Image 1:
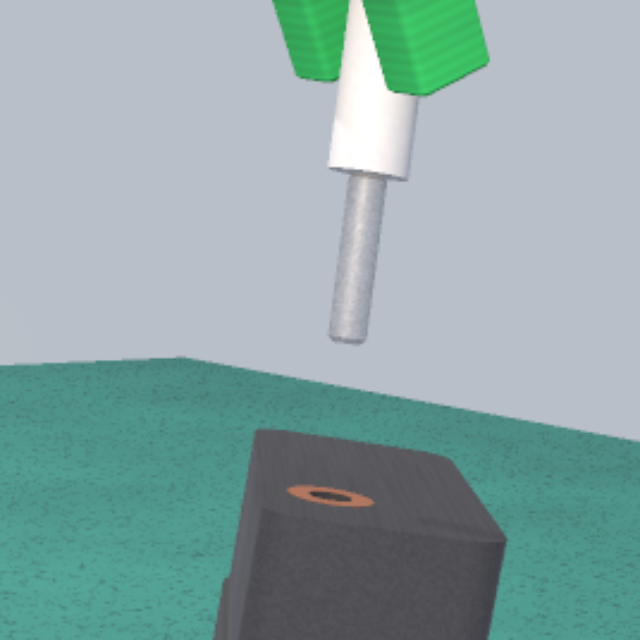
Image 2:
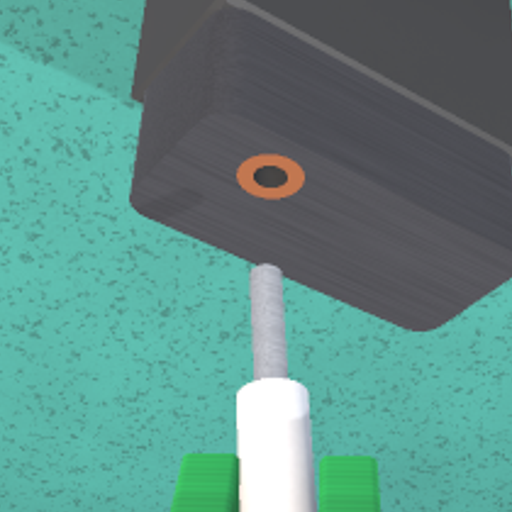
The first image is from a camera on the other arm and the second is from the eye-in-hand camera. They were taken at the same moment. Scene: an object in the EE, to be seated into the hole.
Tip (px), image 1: (346, 343)
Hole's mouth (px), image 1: (330, 496)
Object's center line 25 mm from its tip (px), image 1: (377, 108)
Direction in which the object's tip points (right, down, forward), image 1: [-0.13, 0.99, 0.01]
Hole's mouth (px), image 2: (270, 176)
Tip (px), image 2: (265, 270)
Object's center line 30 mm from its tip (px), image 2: (277, 491)
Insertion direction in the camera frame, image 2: [0.01, -0.79, 0.61]
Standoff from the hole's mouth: 16.6 mm
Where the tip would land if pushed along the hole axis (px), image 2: (271, 169)
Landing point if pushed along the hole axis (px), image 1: (319, 496)
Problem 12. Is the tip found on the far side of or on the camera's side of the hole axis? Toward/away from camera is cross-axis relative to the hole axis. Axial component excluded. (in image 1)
Camera's side
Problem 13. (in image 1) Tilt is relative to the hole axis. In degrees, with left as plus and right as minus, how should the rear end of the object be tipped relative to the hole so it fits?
-3°
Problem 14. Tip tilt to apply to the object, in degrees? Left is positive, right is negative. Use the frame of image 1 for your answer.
+3°
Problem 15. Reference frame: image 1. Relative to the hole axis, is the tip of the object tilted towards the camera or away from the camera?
Towards
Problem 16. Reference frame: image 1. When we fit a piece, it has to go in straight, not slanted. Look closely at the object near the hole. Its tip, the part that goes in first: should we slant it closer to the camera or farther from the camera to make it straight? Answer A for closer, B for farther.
B
